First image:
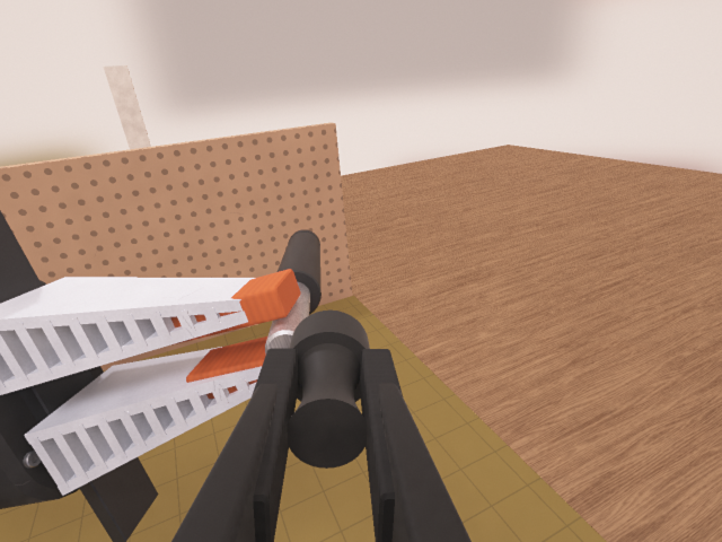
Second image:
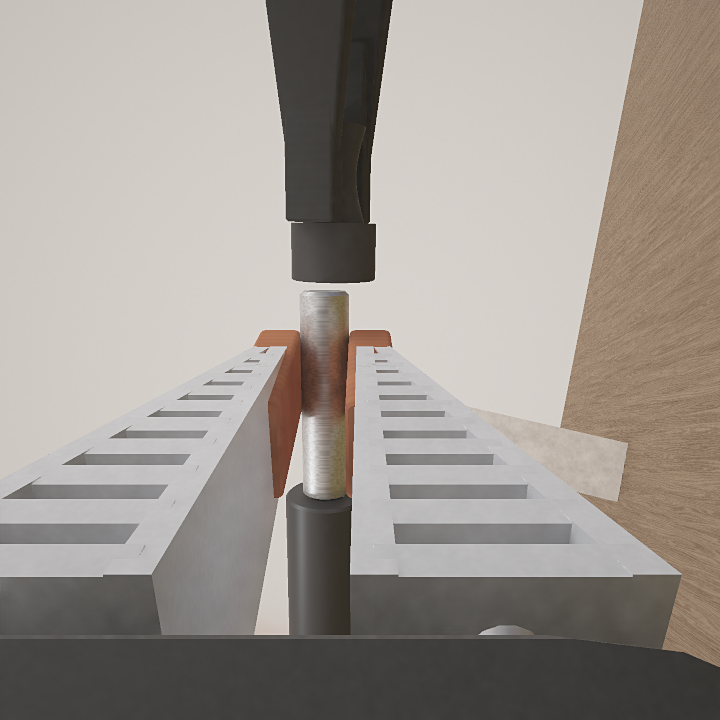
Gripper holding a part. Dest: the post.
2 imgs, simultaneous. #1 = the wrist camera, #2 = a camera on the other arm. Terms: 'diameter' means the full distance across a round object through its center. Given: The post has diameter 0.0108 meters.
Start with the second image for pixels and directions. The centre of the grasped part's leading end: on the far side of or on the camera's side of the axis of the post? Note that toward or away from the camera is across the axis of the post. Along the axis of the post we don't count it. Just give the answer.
Far side
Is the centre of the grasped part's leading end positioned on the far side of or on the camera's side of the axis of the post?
Far side
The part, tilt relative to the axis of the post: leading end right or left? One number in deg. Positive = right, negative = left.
-1
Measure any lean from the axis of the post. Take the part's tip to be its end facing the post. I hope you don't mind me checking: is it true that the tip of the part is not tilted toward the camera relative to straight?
Yes
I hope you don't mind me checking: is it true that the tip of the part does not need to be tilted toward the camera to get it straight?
No
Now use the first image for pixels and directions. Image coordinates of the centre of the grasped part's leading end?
(329, 345)
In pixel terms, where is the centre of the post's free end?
(285, 350)
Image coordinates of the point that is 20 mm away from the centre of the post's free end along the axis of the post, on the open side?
(278, 393)
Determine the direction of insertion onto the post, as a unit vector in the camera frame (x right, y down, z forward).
[-0.08, -0.27, 0.96]
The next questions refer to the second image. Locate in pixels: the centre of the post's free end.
(324, 291)
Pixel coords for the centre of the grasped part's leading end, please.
(333, 279)
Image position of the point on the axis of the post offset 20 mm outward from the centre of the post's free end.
(323, 195)
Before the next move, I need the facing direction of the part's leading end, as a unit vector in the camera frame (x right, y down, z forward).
[-0.01, 0.97, 0.22]
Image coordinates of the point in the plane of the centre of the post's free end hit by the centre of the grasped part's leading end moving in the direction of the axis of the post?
(333, 288)
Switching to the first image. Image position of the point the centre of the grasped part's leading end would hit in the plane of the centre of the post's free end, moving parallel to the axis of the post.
(329, 342)
